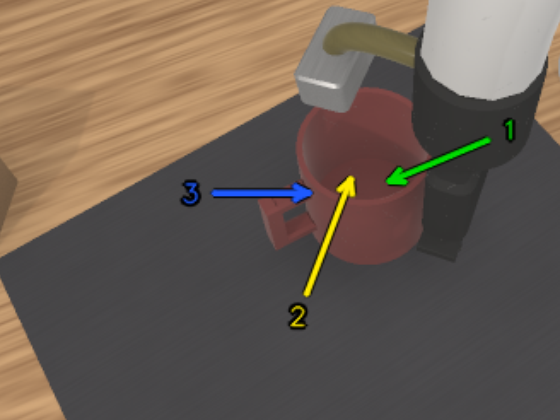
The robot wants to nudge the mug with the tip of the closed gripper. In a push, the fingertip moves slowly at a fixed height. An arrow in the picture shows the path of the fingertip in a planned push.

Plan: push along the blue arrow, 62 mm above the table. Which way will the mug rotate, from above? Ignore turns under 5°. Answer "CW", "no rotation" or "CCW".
CCW
